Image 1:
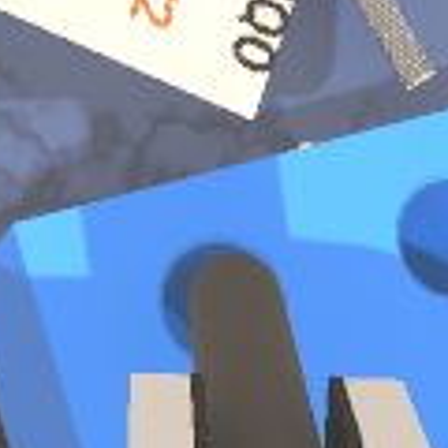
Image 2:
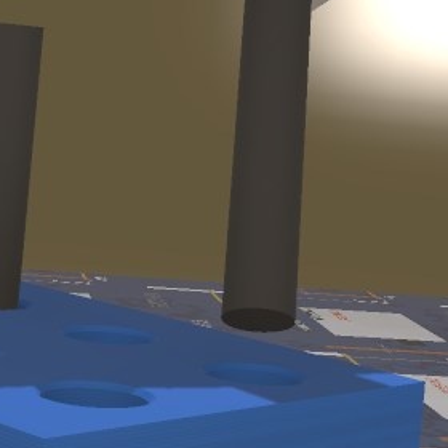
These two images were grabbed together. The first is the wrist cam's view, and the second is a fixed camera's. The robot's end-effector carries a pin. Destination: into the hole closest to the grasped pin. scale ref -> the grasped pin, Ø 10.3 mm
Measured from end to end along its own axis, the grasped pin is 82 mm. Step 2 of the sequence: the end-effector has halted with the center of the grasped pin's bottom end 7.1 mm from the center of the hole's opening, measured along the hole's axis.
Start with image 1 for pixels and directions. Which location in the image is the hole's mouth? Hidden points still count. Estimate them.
[223, 301]

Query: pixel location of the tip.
[235, 300]

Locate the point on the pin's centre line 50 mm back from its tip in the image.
[258, 438]

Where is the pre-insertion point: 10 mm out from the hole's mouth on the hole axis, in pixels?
[248, 284]

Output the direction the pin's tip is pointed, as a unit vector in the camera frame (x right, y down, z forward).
[-0.02, -0.40, 0.91]

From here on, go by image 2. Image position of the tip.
[258, 320]

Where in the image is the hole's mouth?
[254, 373]

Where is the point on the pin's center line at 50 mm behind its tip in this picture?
[277, 9]

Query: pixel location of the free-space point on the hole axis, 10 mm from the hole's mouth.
[260, 301]

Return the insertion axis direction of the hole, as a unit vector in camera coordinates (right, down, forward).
[-0.09, 1.00, 0.01]

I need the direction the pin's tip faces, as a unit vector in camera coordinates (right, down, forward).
[-0.06, 0.89, -0.46]

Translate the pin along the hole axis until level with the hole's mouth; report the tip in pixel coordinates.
[253, 371]

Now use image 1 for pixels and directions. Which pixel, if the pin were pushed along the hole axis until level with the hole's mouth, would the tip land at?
[217, 312]

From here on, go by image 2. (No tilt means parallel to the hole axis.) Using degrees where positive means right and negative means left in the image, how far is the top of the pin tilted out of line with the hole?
-1.7°

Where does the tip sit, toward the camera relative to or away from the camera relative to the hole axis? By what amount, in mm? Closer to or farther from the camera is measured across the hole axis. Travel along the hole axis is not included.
away, 1.4 mm

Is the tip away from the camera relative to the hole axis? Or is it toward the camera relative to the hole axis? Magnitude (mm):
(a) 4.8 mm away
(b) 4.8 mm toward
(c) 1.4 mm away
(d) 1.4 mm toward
c

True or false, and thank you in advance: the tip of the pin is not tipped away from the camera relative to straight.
True

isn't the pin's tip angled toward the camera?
yes

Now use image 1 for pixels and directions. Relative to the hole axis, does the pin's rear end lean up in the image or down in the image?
down

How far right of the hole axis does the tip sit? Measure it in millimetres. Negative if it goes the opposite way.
-0.6

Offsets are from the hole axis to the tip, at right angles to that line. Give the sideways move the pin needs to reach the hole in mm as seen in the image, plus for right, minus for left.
+0.6 mm
